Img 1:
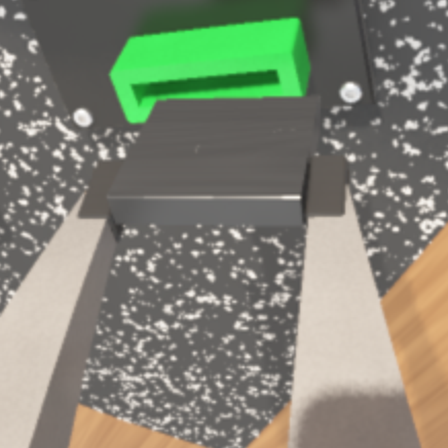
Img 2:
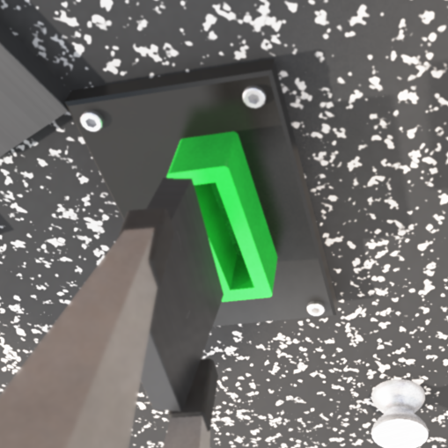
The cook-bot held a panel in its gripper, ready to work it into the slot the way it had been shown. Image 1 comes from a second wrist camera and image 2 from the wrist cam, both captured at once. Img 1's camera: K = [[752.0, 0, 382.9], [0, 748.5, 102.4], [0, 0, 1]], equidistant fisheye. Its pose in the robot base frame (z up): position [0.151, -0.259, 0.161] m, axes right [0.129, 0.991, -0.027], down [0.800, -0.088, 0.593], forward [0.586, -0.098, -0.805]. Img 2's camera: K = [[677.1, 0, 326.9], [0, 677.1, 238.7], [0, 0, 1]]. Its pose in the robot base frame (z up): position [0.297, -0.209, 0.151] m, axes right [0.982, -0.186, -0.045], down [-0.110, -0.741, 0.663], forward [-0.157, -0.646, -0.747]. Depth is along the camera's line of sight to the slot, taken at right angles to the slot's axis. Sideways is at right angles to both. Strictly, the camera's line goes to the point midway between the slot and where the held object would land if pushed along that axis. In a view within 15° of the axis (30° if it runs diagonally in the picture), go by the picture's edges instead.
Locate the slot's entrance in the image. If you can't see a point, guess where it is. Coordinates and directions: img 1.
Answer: [204, 89]
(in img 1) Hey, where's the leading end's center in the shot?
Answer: [238, 109]
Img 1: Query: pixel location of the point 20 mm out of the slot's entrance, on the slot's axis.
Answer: [184, 143]
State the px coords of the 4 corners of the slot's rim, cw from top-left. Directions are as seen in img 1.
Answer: [129, 84], [276, 69], [283, 94], [138, 108]
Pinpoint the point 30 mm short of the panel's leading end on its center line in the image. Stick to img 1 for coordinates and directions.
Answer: [208, 194]
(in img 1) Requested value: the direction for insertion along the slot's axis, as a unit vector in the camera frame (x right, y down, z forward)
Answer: [0.03, -0.59, 0.80]
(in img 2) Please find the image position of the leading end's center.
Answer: [196, 239]
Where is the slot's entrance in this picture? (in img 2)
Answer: [223, 240]
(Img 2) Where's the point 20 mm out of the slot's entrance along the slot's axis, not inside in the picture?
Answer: [209, 296]
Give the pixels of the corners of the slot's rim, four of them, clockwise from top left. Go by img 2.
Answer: [187, 185], [215, 182], [254, 287], [229, 290]
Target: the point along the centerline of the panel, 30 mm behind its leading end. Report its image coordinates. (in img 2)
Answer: [153, 337]
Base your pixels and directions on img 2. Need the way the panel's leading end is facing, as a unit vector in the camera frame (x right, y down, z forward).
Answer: [0.14, -0.66, 0.74]
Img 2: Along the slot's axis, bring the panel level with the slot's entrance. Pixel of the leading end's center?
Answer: [204, 208]
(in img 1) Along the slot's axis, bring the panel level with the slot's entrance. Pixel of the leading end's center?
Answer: [247, 79]
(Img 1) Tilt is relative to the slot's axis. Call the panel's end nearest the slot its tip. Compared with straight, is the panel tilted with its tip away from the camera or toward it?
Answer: It's tilted with its tip away from the camera.
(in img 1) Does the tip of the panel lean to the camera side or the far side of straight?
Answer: It leans to the far side, by 5.3°.
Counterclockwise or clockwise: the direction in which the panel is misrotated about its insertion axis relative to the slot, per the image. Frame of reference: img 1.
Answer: clockwise
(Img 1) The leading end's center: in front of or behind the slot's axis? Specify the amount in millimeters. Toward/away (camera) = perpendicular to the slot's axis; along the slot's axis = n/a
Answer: in front, 6.7 mm
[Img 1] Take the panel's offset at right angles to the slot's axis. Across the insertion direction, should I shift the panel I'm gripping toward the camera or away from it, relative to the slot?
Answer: I should shift it away from the camera.
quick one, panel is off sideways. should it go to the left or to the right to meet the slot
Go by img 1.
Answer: to the left
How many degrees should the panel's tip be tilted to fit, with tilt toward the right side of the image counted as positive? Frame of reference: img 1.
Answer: -1.8°
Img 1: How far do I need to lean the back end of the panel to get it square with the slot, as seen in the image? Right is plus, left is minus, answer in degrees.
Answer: 1.8°
